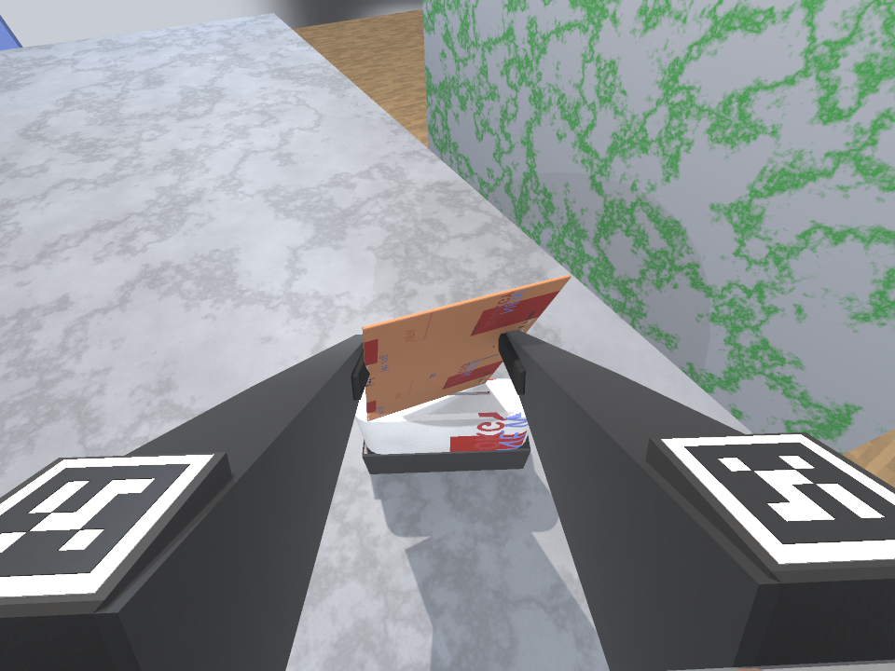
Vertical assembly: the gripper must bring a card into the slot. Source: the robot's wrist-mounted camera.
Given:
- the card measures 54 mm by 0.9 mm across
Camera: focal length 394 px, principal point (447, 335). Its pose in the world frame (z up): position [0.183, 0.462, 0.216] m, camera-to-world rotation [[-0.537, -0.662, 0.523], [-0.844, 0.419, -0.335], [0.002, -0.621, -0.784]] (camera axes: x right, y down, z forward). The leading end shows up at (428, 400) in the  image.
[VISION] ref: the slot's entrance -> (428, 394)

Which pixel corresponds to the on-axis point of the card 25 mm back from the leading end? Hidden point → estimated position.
(437, 382)
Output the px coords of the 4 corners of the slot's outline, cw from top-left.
(368, 394), (487, 391), (487, 393), (368, 397)
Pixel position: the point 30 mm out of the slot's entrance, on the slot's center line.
(425, 354)
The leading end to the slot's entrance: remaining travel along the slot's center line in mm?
2.2 mm
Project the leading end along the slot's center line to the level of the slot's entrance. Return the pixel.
(429, 403)
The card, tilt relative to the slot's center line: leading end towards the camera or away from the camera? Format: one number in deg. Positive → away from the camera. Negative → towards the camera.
14
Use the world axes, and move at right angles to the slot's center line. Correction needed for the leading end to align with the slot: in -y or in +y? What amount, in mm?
1.8 mm -y
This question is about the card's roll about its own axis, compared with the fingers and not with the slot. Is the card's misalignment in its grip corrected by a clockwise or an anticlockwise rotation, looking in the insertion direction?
Clockwise
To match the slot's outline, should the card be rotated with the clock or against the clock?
with
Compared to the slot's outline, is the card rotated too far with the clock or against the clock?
against
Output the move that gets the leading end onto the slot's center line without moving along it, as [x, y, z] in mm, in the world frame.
[4.0, -1.8, 0.0]
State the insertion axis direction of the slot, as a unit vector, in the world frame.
[0.00, 0.00, -1.00]
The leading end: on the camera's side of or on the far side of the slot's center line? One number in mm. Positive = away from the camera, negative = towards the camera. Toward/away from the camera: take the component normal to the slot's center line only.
-4.4
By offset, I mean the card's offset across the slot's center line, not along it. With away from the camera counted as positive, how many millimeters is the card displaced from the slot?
-4.4 mm
